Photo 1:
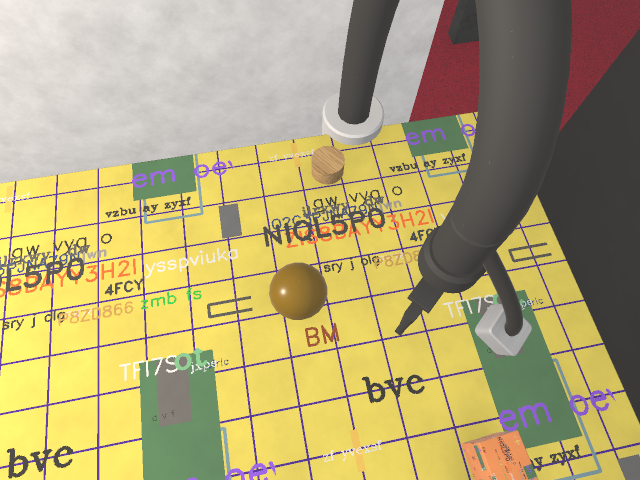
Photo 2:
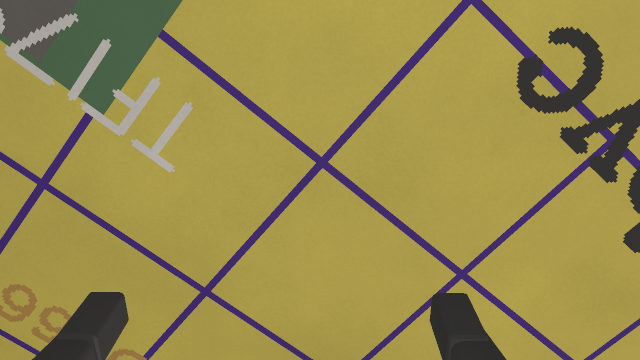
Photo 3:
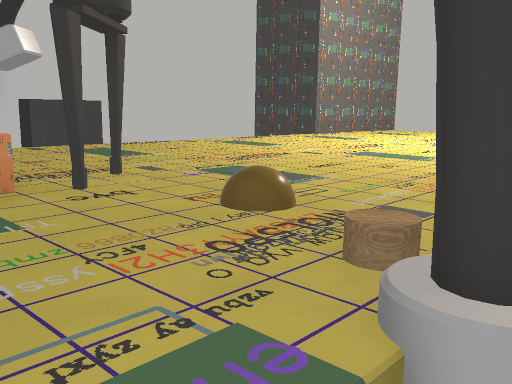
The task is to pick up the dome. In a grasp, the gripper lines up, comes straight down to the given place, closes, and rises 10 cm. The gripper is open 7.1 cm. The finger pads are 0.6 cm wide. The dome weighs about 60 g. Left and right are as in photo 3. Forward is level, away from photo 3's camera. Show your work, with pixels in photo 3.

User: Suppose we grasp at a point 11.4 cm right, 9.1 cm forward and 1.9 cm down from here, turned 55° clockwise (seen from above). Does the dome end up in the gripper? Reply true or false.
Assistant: Open fingertips: (211, 189) and (271, 184)
Their height above the table: 1.1 cm
Way in: clear.
The fingers overlap it by 1.0 cm from their tips.
They meet a corner or a slope.
That's too steep for friction to hold.
Answer: false
